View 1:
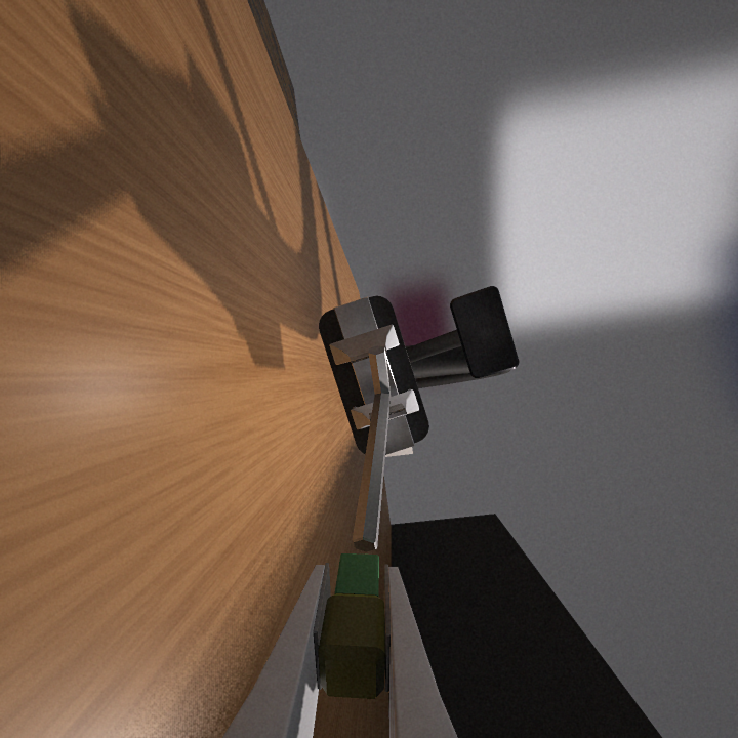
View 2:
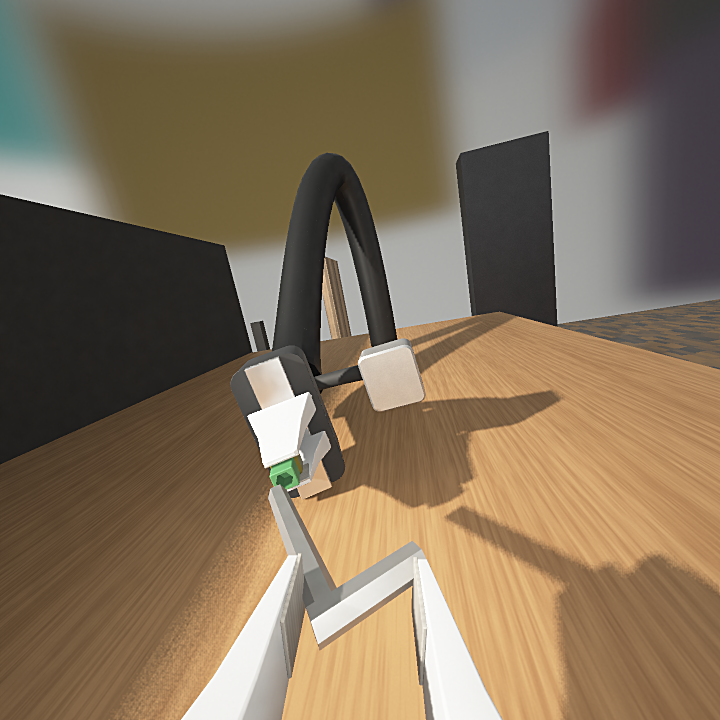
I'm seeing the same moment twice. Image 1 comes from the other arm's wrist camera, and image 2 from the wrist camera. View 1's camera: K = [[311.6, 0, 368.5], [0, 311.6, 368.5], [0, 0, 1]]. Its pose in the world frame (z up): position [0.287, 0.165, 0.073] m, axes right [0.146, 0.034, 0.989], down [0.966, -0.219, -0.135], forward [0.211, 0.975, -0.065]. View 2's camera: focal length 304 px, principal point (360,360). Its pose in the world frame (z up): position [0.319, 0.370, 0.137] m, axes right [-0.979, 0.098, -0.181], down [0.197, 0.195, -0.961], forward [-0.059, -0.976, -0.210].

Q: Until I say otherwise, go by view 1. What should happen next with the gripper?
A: Swing the grasped hex key's rear end 3 degrees to the left and 17 degrees further from the camera, pivoting on its tip. Roll it 6 degrees anticlockwise, as seen from its rear end. Shift the grasped hex key 1 mm to the left and 2 mm nearer to the camera. Then slide it straight in.
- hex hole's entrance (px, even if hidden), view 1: (360,569)
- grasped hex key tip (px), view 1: (364,546)
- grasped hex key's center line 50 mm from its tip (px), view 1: (378,428)
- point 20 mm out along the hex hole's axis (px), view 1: (364,513)
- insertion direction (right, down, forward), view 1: [-0.05, 0.31, -0.95]
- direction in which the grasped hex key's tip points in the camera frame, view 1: [-0.11, 0.56, -0.82]
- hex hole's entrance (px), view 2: (284,480)
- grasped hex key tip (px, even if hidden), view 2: (277,493)
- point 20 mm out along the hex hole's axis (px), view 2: (281,506)
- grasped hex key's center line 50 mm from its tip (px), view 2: (304,558)
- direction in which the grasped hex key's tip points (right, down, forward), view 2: [-0.41, 0.02, 0.91]
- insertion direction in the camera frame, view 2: [-0.18, -0.15, 0.97]
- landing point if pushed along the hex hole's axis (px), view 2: (279,481)
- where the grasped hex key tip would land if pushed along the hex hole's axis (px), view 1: (362,576)
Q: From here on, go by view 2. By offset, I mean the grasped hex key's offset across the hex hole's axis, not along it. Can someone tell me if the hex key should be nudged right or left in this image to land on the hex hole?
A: It should be nudged right.
